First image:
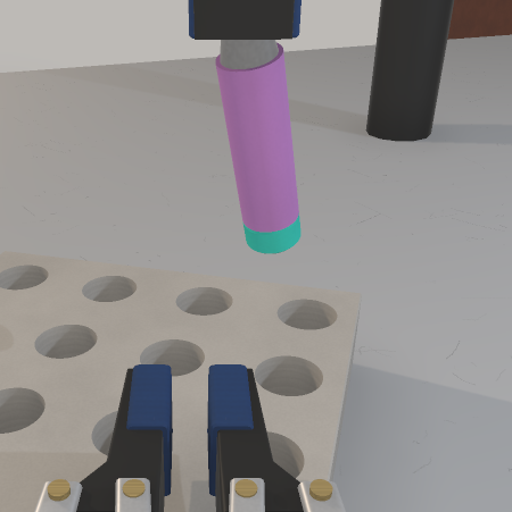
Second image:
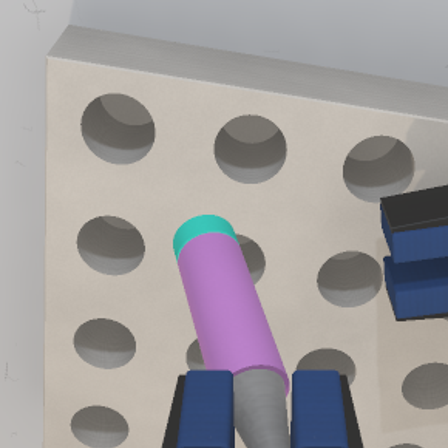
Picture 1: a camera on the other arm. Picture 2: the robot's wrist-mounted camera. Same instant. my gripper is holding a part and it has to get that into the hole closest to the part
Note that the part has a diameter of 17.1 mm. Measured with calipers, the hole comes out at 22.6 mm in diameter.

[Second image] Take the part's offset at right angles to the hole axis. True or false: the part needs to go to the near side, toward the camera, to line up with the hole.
True

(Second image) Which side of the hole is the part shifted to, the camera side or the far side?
The far side, 8.4 mm.

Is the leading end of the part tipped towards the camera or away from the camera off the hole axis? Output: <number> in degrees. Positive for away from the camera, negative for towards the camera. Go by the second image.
-7.0

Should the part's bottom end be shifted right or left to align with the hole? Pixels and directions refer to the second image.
Right

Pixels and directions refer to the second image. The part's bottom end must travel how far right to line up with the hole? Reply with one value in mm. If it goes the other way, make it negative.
+11.4

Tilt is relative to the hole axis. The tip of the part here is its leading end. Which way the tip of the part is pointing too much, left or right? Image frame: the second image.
It points too much to the left.

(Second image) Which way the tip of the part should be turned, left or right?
It should be turned to the right.

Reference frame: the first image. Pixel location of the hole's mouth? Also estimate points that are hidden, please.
(288, 375)

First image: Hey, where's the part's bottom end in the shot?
(273, 238)

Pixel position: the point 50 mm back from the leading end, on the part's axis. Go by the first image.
(253, 85)

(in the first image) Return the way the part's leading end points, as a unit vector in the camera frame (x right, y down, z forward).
[0.20, 0.68, 0.71]

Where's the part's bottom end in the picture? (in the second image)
(203, 238)

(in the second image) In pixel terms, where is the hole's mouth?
(250, 150)

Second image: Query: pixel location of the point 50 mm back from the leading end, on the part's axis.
(244, 367)

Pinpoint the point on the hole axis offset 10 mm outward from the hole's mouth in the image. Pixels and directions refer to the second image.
(249, 163)

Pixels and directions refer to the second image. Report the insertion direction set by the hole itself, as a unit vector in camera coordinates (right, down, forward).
[0.00, -0.58, 0.81]

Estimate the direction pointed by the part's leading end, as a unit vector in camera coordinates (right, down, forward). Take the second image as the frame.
[-0.24, -0.67, 0.70]

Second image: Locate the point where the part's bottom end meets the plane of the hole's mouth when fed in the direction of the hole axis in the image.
(211, 172)

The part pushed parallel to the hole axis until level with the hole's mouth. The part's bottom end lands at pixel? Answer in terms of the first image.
(267, 353)
